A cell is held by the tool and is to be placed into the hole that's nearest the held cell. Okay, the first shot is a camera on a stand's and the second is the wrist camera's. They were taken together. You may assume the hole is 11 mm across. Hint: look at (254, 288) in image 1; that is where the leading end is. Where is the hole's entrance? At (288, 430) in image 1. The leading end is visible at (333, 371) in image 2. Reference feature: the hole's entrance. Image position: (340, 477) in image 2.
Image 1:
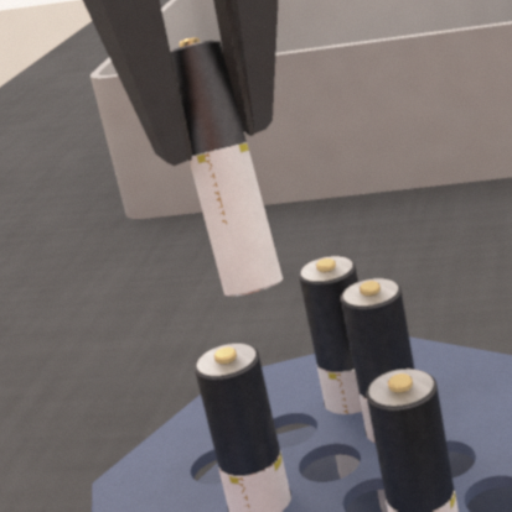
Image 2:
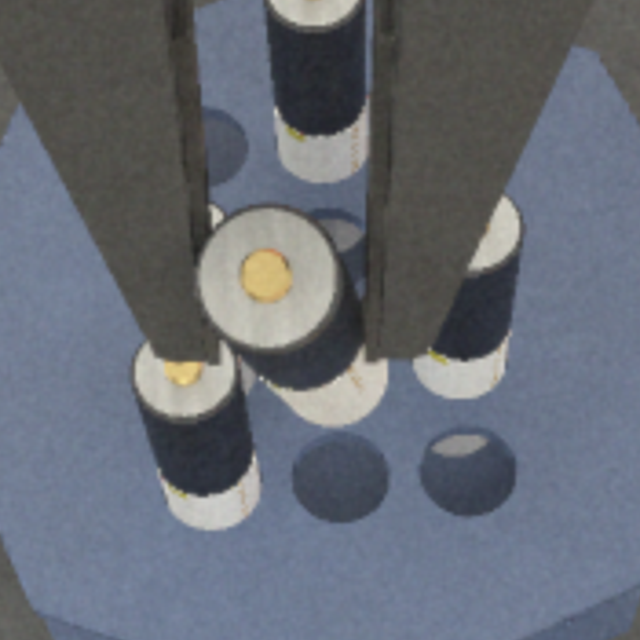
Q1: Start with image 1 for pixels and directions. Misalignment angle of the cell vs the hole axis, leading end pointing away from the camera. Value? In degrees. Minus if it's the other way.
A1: -19
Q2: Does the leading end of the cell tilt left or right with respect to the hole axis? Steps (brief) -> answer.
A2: Leading end at (254, 288)
30 mm back along its center line: (211, 124)
If it were straight, that would be at (219, 130)
The difference has a component of 7.2 px left
At about 5.88 px/mm, that's 7.2 / 5.88 = 1.2 mm
Its back end leans asin(1.2 / 30) = 2° that way, so its leading end points right
Final answer: Right
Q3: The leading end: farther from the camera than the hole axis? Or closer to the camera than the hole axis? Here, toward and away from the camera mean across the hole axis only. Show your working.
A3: Image 1: leading end at (254, 288), hole at (288, 430)
Image 2: leading end at (333, 371), hole at (340, 477)
Let g be the gap along the axis, d the offset away from image 1's camera, and s the offset to the right in image 1
s ≈ -0.5 mm
In image 1 it looks 25.0 mm out along the axis: 0.84 g + 0.54 d = 25.0
In image 2 it looks 10.0 mm out along the axis: 0.39 g - 0.84 d + 0.38 s = 10.0
Solving: g = 28.9 mm, d = 1.3 mm
Final answer: Farther
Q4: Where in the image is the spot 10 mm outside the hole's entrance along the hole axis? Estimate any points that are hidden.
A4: (278, 383)
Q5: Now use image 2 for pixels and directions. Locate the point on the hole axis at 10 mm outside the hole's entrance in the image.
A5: (338, 439)
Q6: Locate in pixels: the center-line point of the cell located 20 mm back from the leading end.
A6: (308, 335)
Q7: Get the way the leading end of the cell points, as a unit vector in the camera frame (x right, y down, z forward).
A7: [0.05, -0.03, 1.00]
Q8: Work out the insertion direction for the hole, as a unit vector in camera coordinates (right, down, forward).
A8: [-0.03, 0.28, 0.96]
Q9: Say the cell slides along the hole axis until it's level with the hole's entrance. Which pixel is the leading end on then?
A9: (340, 489)
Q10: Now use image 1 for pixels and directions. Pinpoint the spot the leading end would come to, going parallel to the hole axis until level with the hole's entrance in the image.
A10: (284, 426)
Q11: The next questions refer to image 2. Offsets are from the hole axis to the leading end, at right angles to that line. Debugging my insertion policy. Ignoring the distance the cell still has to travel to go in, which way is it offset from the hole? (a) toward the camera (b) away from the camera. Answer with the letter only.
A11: a
